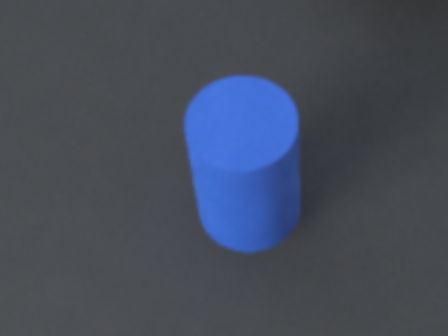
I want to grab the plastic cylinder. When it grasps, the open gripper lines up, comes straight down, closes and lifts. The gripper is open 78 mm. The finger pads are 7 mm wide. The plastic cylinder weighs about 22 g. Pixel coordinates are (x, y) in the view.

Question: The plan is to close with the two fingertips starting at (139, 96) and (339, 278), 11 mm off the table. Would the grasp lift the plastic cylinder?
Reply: Yes.
